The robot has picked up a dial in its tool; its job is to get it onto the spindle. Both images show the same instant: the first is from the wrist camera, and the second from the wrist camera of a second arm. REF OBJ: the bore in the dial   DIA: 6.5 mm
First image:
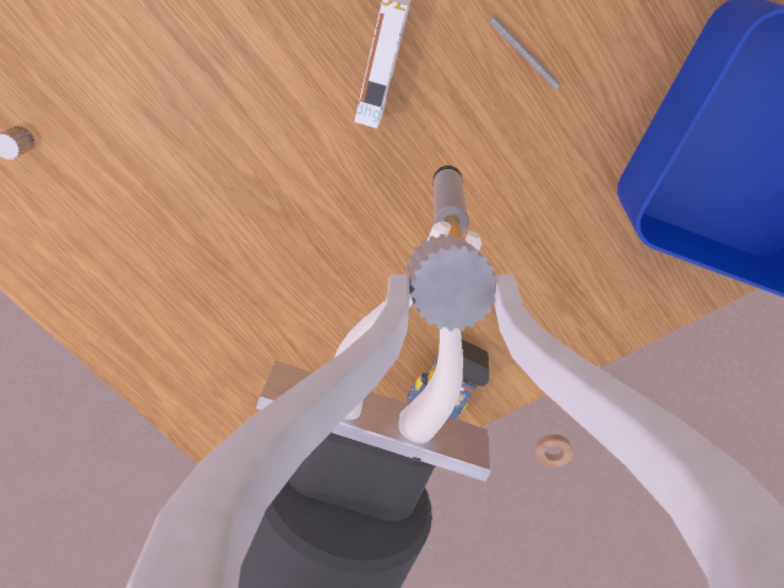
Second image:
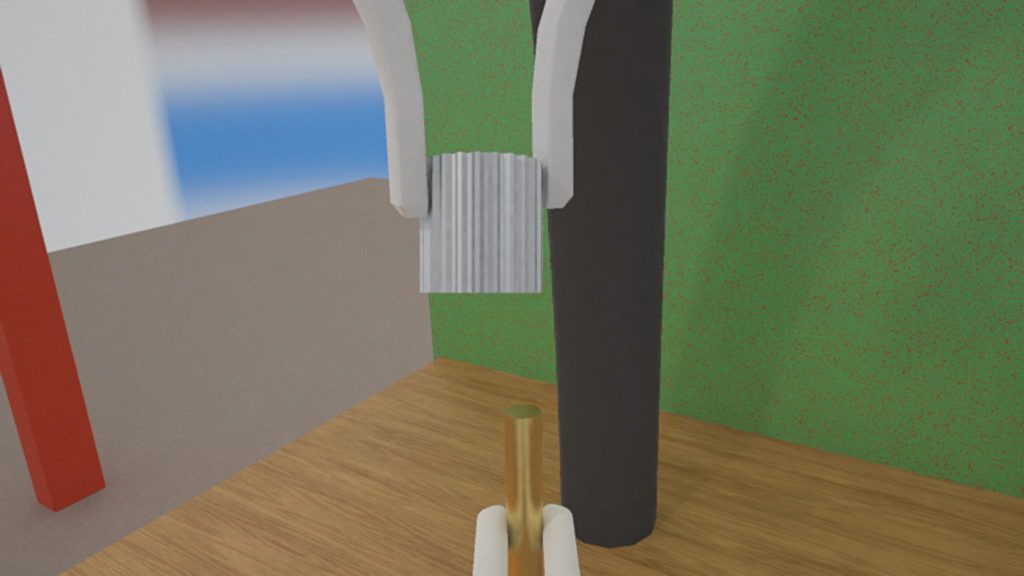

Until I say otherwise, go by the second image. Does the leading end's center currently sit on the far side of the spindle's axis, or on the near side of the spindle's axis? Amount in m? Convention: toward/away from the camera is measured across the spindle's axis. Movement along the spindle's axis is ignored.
Far side, 0.006 m

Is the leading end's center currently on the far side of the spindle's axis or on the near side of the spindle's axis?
Far side

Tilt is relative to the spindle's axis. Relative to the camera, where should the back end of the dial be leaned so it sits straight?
Toward the camera

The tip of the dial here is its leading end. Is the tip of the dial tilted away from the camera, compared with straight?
No

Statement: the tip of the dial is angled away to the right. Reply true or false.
false

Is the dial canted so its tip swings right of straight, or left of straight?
Left

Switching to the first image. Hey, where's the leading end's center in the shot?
[443, 272]

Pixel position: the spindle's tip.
[455, 271]

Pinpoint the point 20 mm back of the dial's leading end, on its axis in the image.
[454, 288]

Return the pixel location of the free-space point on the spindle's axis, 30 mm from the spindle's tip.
[460, 317]

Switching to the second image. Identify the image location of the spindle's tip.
[522, 411]

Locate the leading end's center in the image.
[481, 292]

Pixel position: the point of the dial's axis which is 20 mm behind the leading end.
[481, 171]

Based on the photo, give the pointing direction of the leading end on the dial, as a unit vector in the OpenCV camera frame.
[0.00, 1.00, -0.01]

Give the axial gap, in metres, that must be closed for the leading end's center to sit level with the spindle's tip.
0.019 m

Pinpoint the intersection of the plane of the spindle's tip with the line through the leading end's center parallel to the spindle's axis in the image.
[485, 399]

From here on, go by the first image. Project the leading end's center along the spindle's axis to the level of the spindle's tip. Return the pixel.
[442, 247]

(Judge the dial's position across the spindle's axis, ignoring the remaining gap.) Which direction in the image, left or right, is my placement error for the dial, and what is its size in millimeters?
Left, 3 mm
